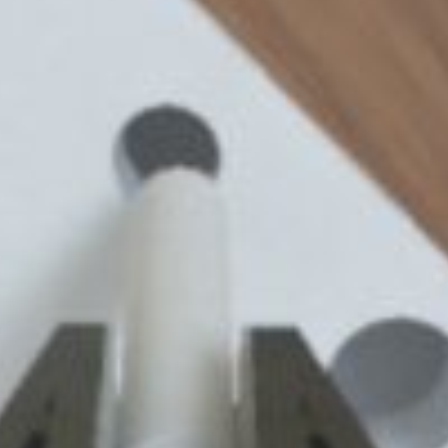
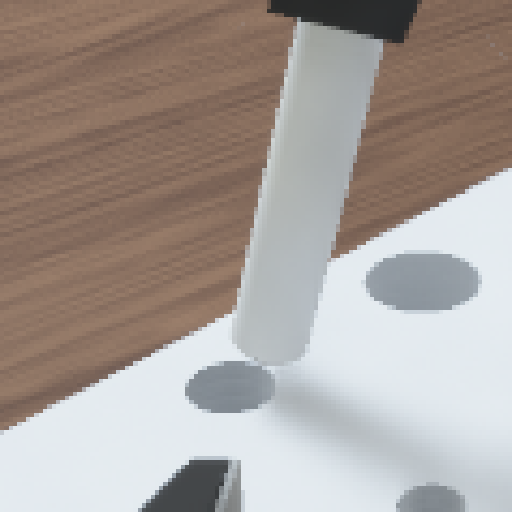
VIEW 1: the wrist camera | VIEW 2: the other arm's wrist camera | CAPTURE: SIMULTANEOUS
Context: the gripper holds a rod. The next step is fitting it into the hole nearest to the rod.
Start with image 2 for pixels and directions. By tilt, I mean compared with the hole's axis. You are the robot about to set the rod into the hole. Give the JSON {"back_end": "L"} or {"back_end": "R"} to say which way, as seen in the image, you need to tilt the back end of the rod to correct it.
{"back_end": "L"}
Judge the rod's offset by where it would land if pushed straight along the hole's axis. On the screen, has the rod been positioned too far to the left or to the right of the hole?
It has been positioned too far to the right.
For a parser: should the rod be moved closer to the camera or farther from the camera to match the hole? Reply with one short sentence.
It should be moved closer to the camera.
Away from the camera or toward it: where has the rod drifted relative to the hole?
Away from it
